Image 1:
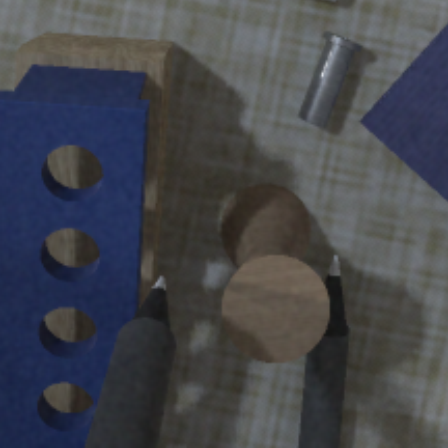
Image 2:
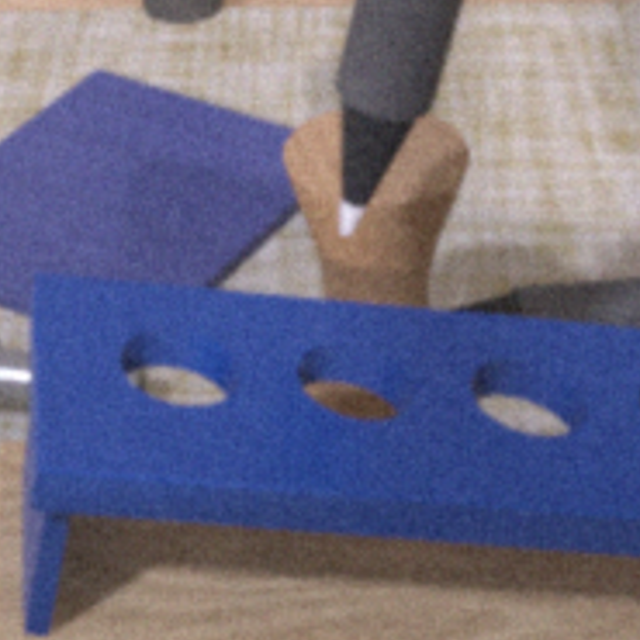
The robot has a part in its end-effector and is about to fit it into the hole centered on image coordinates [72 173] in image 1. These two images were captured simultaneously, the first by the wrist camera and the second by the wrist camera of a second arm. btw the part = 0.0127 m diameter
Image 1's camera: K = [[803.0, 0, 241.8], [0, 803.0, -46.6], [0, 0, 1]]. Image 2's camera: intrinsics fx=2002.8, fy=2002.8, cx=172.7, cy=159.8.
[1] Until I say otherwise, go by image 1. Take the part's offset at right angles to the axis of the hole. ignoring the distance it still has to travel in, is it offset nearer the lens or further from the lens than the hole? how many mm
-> further from the lens, 17.4 mm

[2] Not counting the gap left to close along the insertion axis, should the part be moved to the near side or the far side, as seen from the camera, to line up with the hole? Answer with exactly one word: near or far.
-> near

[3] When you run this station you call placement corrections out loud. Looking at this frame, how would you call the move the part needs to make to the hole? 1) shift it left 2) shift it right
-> 1

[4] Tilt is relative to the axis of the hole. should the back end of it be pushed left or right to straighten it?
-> right

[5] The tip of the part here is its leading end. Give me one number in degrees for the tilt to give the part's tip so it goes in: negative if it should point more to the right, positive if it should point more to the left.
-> +3°
